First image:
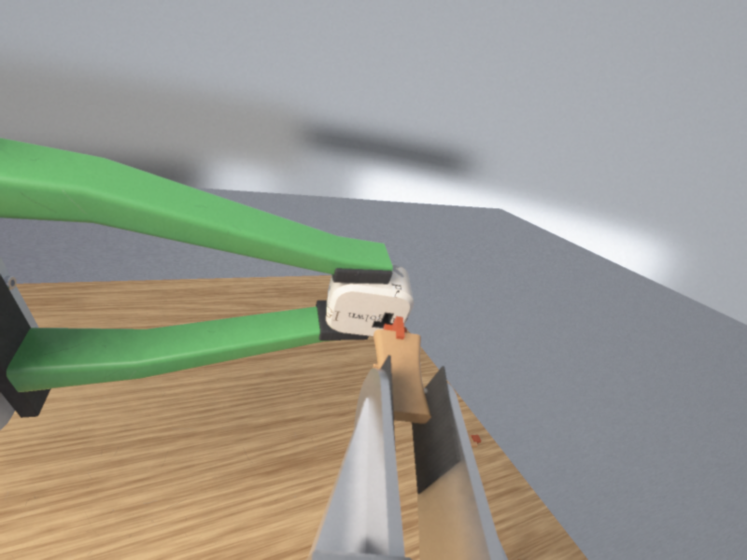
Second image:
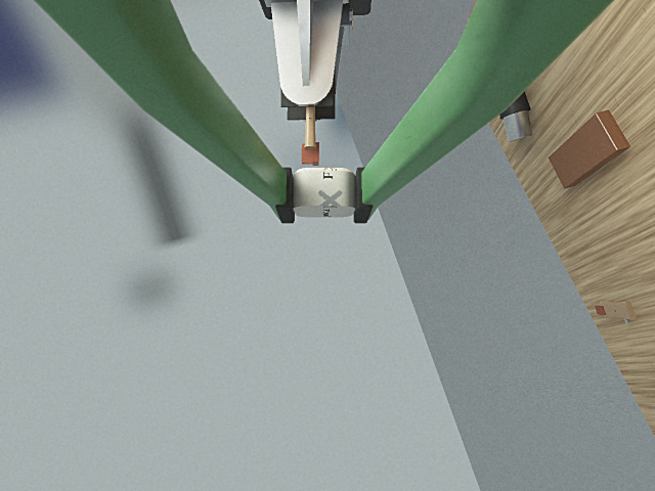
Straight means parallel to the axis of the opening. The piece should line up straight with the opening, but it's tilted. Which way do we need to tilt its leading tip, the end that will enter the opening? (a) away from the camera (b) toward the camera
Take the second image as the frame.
b
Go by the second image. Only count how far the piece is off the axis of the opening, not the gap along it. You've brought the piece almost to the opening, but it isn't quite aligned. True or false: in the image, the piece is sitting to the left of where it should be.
True
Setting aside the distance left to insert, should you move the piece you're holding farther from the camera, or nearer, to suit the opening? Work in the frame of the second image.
Nearer
